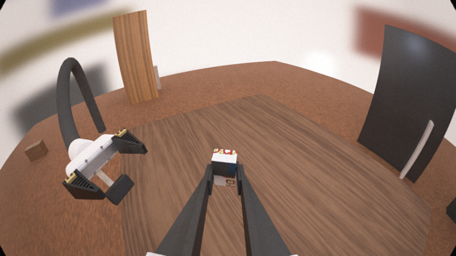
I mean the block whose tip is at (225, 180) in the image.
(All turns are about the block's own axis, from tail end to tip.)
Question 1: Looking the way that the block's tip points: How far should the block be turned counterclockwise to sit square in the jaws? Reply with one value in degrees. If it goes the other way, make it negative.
+8
